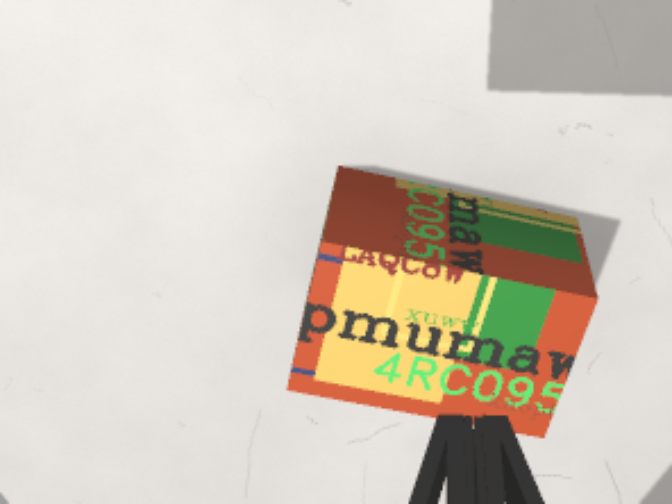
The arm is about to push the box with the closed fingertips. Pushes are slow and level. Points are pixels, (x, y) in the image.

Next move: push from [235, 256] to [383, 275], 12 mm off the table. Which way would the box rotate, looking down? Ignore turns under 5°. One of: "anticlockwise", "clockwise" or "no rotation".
no rotation
